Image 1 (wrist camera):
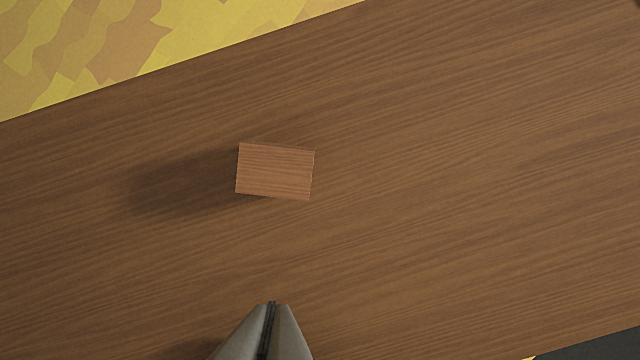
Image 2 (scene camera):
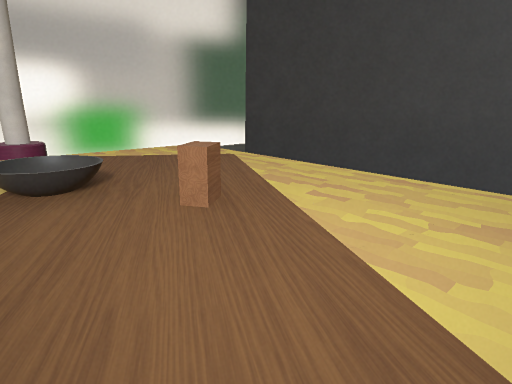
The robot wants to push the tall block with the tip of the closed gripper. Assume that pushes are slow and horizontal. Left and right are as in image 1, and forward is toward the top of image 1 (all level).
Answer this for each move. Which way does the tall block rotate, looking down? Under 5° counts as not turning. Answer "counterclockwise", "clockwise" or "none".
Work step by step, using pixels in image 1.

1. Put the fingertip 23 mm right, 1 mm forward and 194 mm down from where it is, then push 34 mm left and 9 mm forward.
Center of mass: (280, 167)
Path: (335, 185) to (291, 174)
Looking along the push, its line passes 6 mm left of the center of mass.
Pushing on the left turns it clockwise.
Answer: clockwise
